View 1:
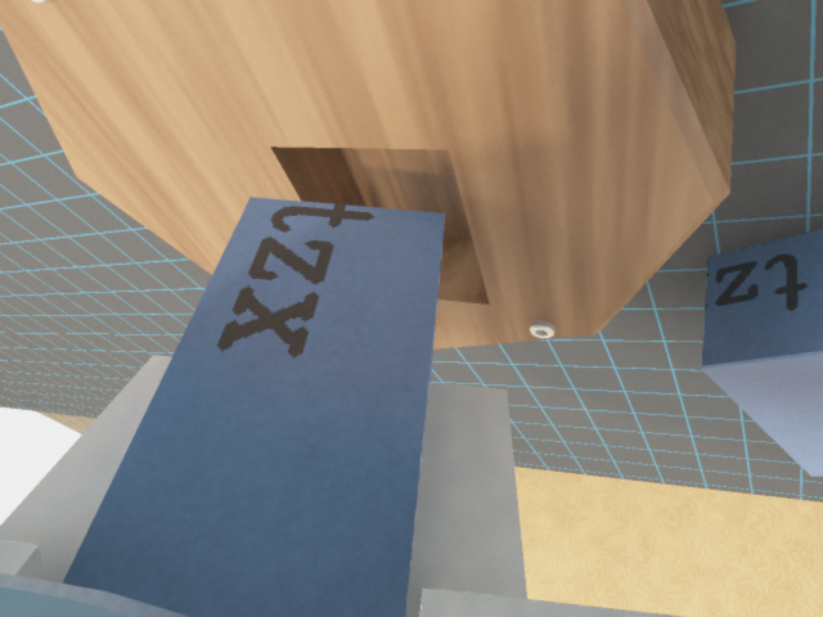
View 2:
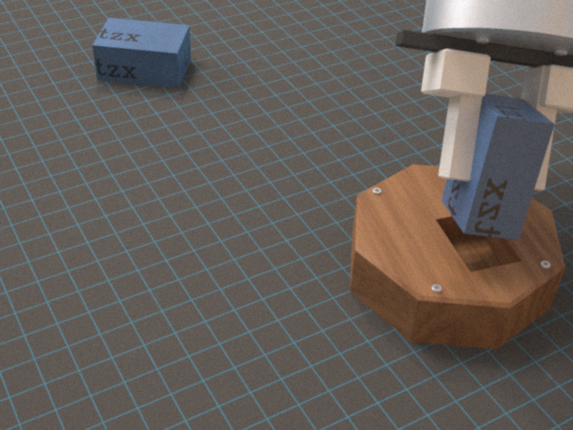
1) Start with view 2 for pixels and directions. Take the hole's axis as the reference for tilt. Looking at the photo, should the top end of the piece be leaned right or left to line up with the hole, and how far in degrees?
Left, 2°

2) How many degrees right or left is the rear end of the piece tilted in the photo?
2° right.

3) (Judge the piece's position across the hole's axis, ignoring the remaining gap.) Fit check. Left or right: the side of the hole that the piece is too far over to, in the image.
Left

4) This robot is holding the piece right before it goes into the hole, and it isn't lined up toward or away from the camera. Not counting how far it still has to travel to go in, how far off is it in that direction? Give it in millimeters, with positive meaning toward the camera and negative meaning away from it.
+1.7 mm

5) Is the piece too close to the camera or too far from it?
Too close

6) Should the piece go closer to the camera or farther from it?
Farther

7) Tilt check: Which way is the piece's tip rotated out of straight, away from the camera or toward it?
The tip is rotated 19° toward the camera.

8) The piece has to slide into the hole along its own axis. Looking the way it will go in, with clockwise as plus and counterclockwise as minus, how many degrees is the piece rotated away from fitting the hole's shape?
+13°

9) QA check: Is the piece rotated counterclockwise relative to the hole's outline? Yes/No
No

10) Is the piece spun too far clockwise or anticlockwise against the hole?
clockwise
